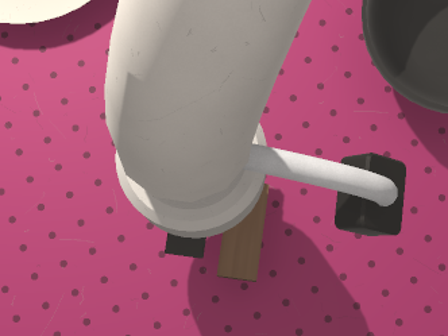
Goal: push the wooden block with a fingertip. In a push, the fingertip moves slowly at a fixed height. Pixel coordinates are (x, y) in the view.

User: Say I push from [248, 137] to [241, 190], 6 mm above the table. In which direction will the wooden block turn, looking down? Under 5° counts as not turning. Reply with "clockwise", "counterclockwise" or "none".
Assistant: none
